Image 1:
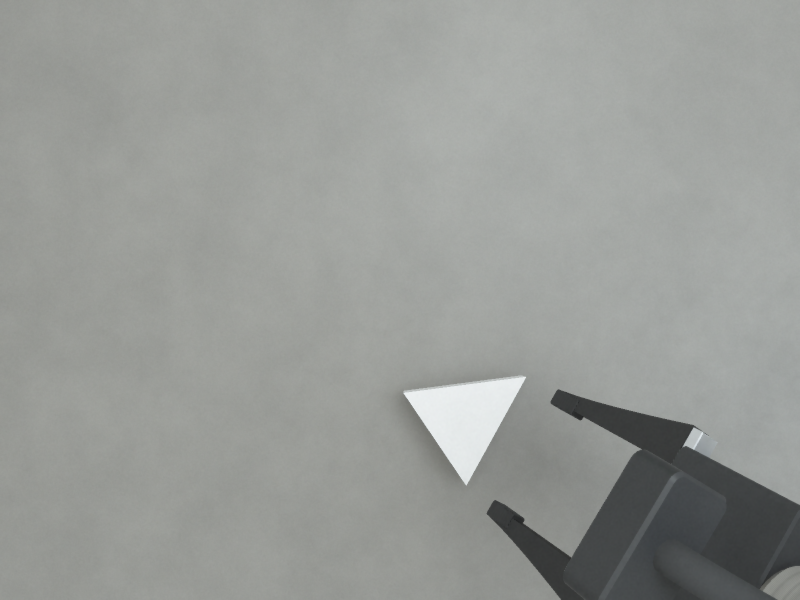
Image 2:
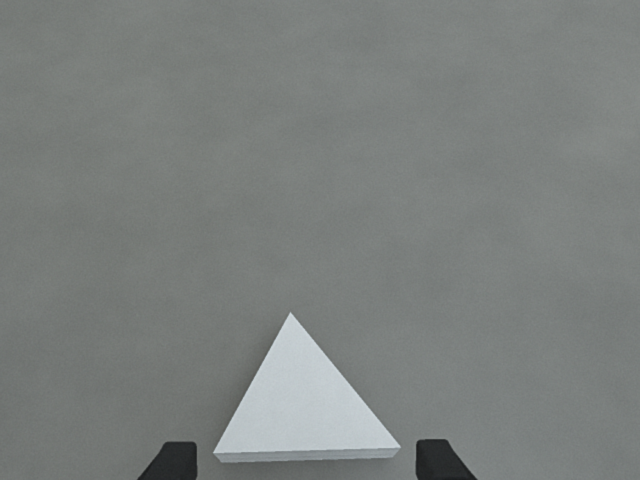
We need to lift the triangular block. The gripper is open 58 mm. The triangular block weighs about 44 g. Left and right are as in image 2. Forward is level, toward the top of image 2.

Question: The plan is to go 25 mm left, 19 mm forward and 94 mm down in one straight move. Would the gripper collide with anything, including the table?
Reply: Yes.
